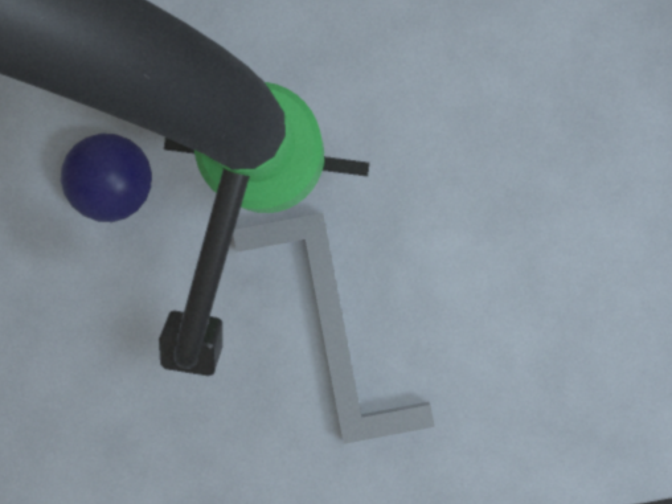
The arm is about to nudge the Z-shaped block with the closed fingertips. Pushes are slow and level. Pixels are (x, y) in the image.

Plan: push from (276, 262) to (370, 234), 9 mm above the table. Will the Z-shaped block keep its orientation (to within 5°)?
No.
